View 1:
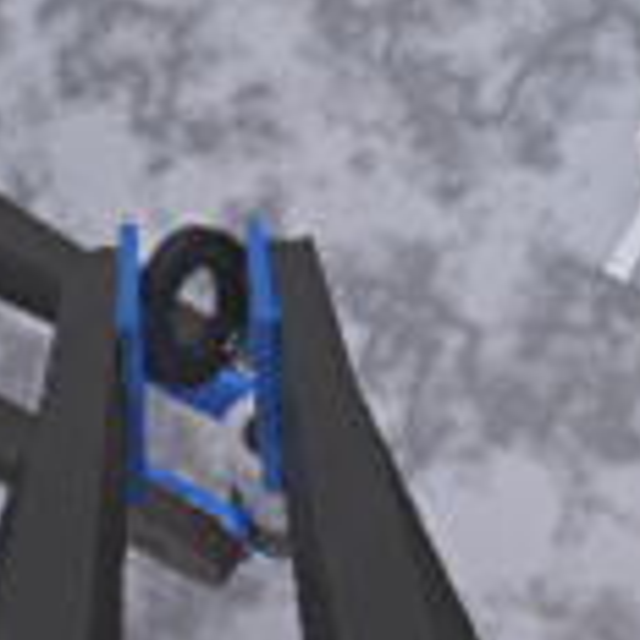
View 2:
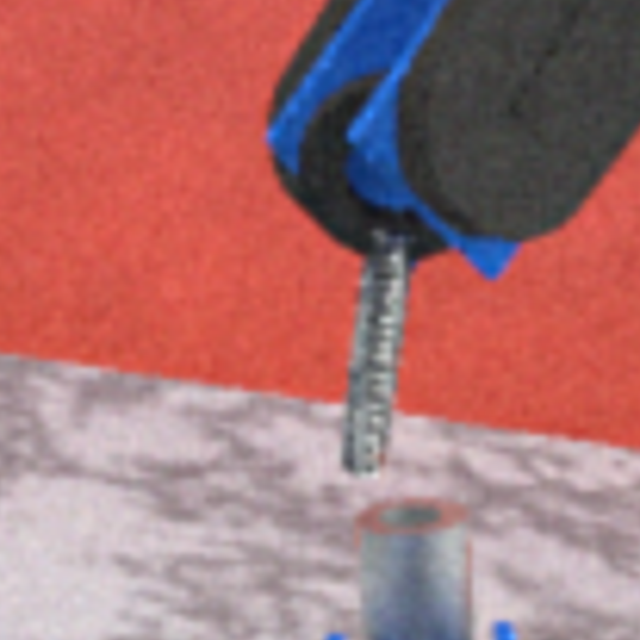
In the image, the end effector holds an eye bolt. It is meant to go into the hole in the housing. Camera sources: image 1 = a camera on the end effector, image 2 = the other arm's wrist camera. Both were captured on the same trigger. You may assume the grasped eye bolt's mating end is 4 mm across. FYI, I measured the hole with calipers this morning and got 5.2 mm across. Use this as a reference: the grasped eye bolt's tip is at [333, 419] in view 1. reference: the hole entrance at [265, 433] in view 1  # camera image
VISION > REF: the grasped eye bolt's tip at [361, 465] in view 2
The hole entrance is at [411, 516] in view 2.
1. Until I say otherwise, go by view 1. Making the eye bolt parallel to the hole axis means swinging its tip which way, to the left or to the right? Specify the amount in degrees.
21° left

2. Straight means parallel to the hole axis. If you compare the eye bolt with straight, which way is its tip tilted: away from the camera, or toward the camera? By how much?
Toward the camera, 7 degrees

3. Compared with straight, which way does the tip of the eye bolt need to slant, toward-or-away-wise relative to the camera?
Away from the camera

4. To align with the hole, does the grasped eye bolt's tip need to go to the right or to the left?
left

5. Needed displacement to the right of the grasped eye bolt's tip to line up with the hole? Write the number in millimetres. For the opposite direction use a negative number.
-7.1
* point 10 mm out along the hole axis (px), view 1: [254, 395]
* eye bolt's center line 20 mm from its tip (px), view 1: [237, 342]
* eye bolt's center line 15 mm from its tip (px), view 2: [381, 313]
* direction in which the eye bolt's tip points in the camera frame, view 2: [-0.15, 0.76, 0.63]
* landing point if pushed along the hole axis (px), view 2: [363, 494]
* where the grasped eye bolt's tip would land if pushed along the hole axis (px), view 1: [335, 428]
